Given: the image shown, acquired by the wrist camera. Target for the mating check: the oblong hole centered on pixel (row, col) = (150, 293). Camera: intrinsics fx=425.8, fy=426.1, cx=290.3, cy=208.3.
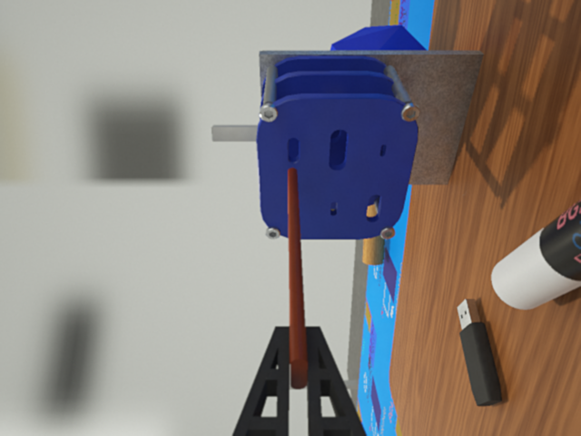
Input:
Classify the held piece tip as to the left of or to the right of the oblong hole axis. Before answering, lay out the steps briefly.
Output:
Tip at (292, 179), oblong hole at (293, 150)
Gap along the axis ≈ 8.9 mm
Pushed straight in, it lands at (292, 167)
Its miss has a component of 1.6 px left
Scale that way ≈ 2.46 px/mm
Offset = 1.6 / 2.46 = 0.7 mm
Final answer: Left

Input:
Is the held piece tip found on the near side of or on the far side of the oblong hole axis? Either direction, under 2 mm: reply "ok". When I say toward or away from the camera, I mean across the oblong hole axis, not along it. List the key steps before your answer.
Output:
Tip at (292, 179), oblong hole at (293, 150)
Gap along the axis ≈ 8.9 mm
Pushed straight in, it lands at (292, 167)
Its miss has a component of 16.8 px to the far side
Scale that way ≈ 2.11 px/mm
Offset = 16.8 / 2.11 = 8.0 mm
Final answer: Far side

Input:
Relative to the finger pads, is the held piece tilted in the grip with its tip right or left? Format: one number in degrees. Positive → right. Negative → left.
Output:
-1

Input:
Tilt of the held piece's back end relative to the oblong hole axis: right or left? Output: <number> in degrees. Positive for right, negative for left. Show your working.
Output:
Tip at (292, 179)
50 mm back along its center line: (295, 261)
If it were straight, that would be at (293, 272)
The difference has a component of 1.8 px right
At about 3.32 px/mm, that's 1.8 / 3.32 = 0.5 mm
Its back end leans asin(0.5 / 50) = 1° that way, so its tip points left
Final answer: 1

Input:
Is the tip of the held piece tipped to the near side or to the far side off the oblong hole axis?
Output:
Far side
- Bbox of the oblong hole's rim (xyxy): [288, 138, 299, 162]
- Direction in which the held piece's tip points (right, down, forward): [-0.01, -0.54, 0.84]
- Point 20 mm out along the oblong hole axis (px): (294, 178)
